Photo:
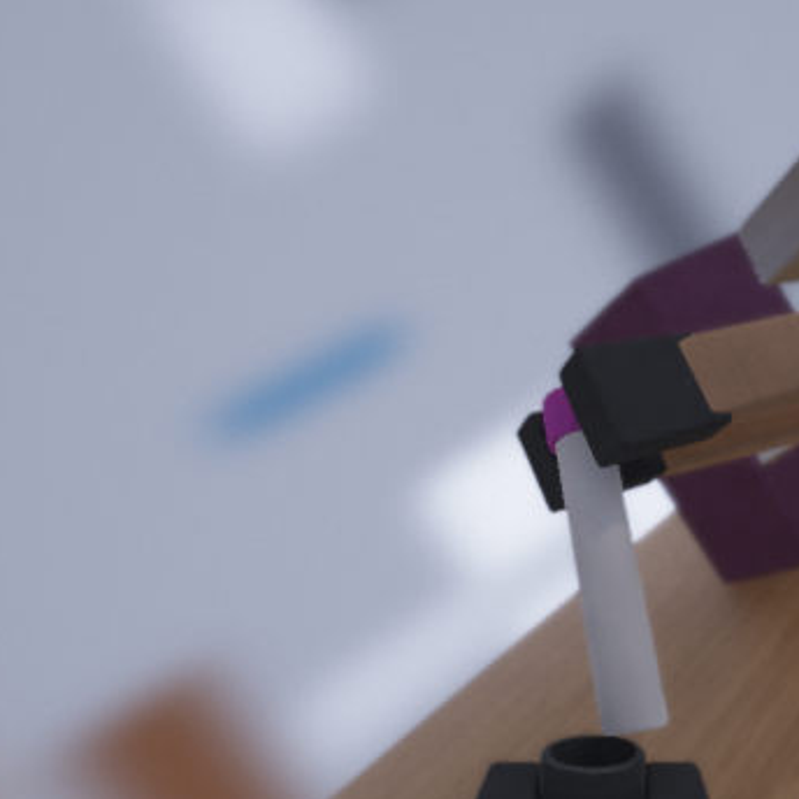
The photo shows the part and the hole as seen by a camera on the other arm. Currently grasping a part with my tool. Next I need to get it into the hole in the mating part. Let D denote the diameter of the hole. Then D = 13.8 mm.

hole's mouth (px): (592,751)
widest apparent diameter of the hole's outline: 86 px
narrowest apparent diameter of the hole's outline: 31 px
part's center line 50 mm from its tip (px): (586,457)
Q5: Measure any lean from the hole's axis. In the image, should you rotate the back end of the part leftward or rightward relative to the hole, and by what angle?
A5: Rightward, 10°
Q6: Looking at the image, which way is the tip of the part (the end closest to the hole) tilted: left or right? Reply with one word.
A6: right
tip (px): (636,731)
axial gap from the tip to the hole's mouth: 1.8 mm
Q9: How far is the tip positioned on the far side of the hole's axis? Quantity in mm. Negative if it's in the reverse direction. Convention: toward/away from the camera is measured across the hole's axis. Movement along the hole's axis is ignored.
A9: 4.2
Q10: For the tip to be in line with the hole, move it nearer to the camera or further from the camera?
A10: nearer
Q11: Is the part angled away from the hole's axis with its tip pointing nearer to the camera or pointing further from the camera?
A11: nearer
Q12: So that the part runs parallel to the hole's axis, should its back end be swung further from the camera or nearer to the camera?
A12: nearer
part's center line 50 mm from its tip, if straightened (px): (635,431)
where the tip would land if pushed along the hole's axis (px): (636,742)
